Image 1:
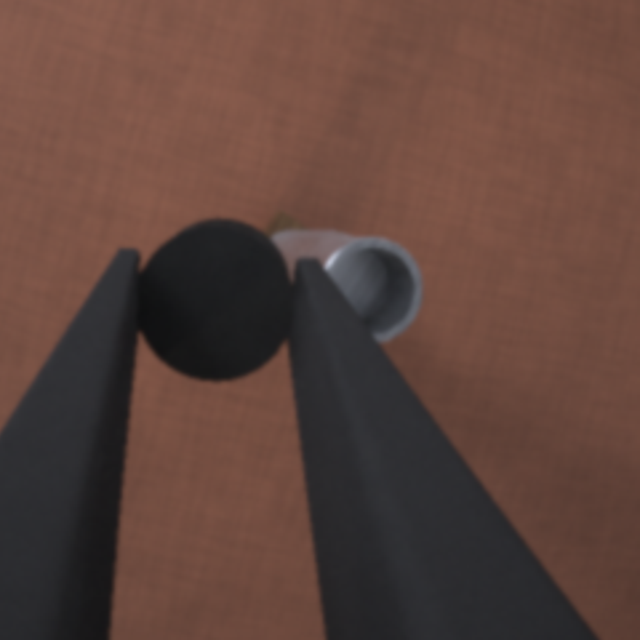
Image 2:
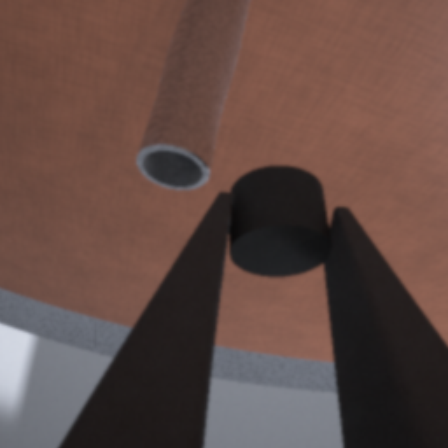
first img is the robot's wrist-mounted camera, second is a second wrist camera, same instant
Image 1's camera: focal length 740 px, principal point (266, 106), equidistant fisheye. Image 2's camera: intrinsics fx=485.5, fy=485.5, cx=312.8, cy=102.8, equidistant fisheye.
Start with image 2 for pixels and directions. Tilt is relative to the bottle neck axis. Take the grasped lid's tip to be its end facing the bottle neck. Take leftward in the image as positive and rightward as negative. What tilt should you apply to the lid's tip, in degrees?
-6°
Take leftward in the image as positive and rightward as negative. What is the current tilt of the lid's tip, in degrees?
6°
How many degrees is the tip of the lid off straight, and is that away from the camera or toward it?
6°, away from the camera
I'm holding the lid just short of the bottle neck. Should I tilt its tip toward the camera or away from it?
Toward the camera.
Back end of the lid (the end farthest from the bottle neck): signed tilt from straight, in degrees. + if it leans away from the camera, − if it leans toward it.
-6°
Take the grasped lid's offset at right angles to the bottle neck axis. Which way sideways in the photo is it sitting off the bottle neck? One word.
right
